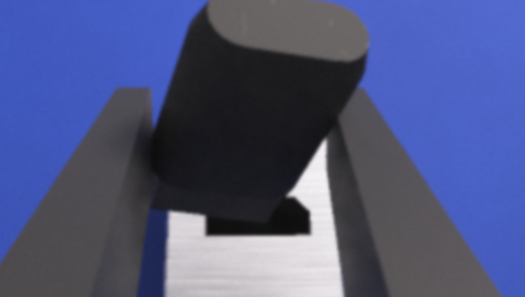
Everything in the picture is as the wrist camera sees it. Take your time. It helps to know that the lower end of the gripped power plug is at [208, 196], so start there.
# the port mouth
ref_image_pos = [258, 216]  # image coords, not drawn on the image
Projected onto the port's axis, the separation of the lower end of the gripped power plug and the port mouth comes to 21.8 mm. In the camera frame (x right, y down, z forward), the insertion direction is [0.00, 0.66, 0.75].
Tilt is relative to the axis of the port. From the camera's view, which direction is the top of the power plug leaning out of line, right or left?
Right

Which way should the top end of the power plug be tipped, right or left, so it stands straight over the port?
It should be tipped left.

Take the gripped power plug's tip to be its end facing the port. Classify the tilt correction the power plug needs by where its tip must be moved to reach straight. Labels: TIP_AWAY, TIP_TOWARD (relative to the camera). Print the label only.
TIP_AWAY

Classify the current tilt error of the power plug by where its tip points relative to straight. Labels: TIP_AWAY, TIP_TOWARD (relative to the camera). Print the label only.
TIP_TOWARD

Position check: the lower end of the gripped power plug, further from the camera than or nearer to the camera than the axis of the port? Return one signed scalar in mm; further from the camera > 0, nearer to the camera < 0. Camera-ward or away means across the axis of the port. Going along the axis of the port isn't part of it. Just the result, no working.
-4.1

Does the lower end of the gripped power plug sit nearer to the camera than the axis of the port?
Yes

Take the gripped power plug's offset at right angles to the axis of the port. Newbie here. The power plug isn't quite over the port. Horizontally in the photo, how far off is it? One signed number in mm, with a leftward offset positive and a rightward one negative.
+10.4 mm

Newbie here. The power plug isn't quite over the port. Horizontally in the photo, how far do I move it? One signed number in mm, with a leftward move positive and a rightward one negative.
-10.4 mm

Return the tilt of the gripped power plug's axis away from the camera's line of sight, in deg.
32 degrees

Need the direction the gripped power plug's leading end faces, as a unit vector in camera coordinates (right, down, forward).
[-0.26, 0.72, 0.64]

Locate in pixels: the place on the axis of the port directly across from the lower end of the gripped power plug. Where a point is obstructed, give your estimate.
[260, 177]

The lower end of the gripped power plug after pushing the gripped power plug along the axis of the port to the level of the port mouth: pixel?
[211, 233]
